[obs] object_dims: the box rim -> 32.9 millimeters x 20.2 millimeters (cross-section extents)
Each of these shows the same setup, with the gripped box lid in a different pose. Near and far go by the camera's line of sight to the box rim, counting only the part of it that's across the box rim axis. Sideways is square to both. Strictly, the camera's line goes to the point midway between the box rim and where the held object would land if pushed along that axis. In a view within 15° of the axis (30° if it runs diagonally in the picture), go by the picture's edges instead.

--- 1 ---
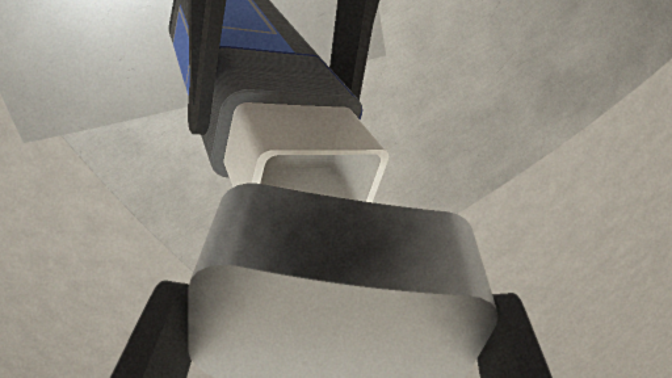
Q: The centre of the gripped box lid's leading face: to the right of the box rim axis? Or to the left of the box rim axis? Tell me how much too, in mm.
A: 4.2 mm left
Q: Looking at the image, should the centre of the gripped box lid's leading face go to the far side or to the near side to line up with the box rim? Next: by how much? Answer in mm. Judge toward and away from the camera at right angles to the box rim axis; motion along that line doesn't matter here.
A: 18.2 mm to the far side
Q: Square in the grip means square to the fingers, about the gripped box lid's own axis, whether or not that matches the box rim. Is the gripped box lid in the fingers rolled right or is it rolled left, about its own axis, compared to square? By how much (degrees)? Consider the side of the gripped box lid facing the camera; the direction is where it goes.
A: 8.7° right
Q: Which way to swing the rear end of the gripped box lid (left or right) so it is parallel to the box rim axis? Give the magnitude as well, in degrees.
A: 20.9° right
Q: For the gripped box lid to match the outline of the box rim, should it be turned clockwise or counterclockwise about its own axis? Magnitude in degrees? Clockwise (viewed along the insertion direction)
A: 5.1° clockwise
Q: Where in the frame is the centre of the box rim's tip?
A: (318, 186)
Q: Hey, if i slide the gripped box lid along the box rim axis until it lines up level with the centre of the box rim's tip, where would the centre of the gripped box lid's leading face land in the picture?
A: (271, 142)

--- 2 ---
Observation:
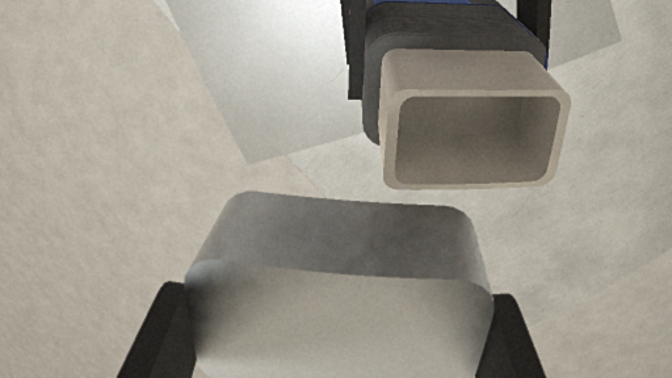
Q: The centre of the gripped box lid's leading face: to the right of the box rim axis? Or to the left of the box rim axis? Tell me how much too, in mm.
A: 25.3 mm left
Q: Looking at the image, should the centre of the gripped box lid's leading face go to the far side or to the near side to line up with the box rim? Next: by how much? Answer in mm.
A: 8.0 mm to the near side
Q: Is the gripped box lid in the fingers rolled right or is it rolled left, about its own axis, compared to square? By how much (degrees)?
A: 0.9° right
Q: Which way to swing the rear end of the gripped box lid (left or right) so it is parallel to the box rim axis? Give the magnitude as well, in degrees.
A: 2.2° right
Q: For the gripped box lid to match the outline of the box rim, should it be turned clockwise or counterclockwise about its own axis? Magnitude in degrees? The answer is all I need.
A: 0.7° counterclockwise
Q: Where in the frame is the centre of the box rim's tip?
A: (478, 142)
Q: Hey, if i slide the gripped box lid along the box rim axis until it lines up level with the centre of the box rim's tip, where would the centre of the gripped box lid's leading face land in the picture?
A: (346, 204)
